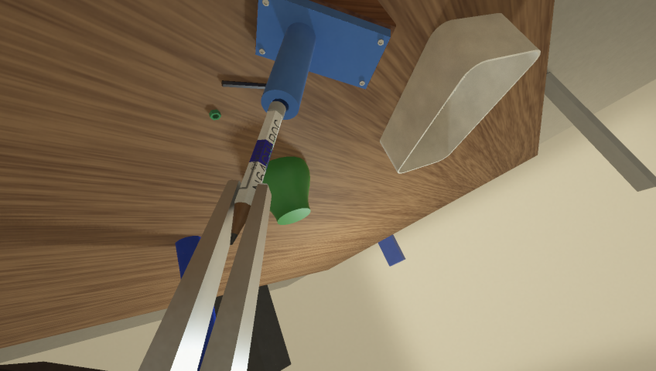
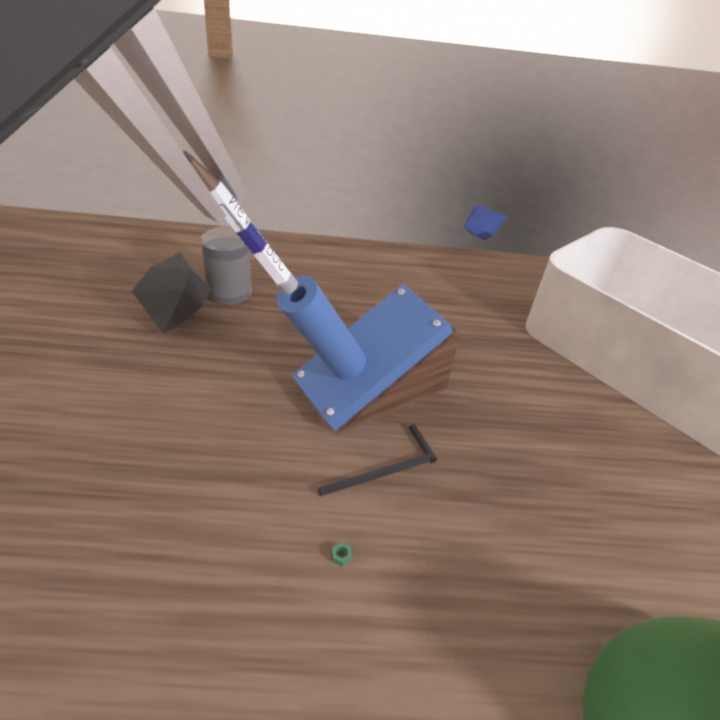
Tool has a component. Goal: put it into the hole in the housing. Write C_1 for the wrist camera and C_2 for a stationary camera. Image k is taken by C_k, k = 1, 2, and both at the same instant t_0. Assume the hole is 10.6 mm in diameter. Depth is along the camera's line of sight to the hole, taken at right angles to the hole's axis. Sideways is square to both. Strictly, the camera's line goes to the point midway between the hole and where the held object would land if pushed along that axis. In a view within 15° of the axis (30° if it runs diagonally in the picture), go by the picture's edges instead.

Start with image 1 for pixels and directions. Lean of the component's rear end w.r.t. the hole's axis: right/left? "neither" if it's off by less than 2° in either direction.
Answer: neither
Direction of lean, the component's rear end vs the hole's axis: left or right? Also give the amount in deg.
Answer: 0.9° left
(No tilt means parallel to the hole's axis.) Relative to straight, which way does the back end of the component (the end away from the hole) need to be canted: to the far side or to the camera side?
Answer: Far side
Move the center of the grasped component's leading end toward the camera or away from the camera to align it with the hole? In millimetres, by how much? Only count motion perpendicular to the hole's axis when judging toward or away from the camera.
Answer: 2.5 mm away
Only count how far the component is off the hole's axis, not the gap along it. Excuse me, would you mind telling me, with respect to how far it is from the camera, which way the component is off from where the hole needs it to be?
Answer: Too near the camera
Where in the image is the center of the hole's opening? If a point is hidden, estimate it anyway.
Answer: [279, 105]
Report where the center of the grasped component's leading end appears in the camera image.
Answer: [278, 106]
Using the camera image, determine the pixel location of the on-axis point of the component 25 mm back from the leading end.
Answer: [268, 135]
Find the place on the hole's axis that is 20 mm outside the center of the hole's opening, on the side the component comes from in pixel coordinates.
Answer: [272, 128]
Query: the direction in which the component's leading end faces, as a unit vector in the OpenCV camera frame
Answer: [0.12, -0.81, 0.58]
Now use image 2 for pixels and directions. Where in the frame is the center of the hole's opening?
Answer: [296, 293]
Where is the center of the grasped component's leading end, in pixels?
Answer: [290, 287]
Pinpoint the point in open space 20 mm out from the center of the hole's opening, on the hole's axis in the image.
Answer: [279, 270]
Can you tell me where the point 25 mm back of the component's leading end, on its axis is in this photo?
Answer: [266, 256]
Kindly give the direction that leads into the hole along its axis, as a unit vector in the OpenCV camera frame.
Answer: [0.34, 0.50, 0.80]
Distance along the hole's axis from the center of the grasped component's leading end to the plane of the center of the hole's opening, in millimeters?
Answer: 4.1 mm
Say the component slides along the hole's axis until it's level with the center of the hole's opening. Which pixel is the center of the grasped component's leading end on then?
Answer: [293, 292]
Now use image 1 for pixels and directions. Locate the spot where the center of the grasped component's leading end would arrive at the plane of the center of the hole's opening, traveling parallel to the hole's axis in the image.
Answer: [279, 102]
